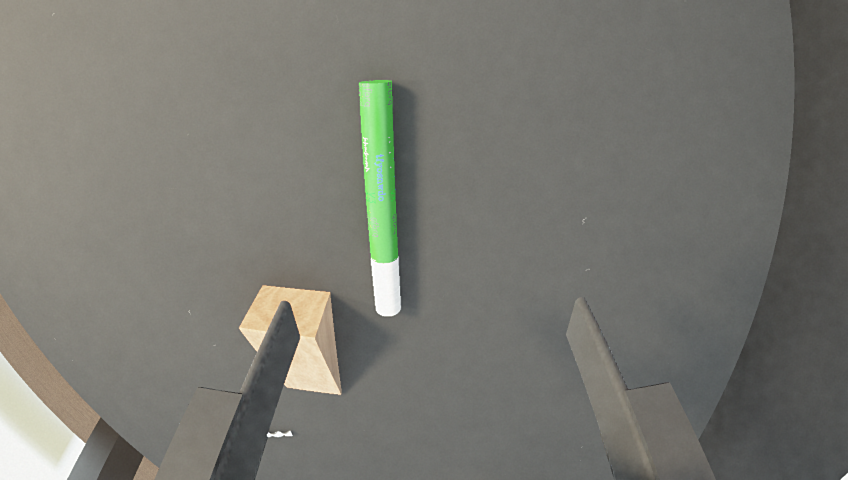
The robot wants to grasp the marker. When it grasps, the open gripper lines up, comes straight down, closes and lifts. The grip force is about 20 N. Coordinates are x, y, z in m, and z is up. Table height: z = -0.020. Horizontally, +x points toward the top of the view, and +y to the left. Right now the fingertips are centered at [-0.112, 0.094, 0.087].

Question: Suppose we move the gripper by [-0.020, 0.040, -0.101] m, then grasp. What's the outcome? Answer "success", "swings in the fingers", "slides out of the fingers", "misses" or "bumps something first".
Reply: success

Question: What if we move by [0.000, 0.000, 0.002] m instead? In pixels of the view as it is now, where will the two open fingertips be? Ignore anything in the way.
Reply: [294, 325] and [572, 322]

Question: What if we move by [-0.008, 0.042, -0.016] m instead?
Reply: [217, 302] and [441, 307]

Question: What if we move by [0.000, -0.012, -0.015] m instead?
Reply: [338, 295] and [588, 290]

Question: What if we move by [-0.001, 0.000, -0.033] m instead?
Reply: [319, 267] and [545, 264]
